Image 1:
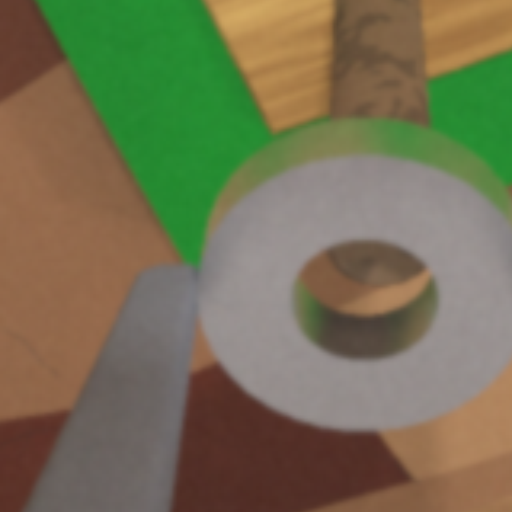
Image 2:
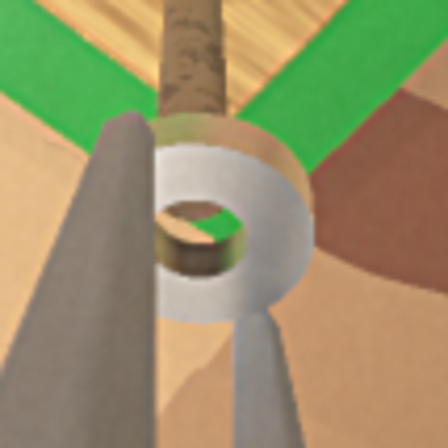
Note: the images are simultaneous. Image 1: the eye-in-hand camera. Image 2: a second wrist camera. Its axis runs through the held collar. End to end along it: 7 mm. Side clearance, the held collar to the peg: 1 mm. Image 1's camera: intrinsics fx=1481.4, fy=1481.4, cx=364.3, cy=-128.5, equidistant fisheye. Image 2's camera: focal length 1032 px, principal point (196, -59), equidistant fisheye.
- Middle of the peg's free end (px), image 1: (381, 246)
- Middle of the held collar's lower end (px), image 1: (364, 257)
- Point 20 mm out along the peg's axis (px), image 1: (384, 406)
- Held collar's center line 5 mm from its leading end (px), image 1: (364, 290)
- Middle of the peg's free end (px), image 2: (191, 193)
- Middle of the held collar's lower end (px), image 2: (200, 205)
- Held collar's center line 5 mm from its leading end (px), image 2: (197, 231)
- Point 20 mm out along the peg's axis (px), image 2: (190, 304)
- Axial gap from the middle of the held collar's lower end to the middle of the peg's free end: 1.0 mm
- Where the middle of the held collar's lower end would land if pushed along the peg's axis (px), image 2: (200, 200)
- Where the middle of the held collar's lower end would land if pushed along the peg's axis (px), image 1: (364, 250)
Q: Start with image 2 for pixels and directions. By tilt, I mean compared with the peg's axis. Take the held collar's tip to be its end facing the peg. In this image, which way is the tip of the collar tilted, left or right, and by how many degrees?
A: Right, 3 degrees
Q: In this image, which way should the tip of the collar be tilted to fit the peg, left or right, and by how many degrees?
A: Left, 3 degrees
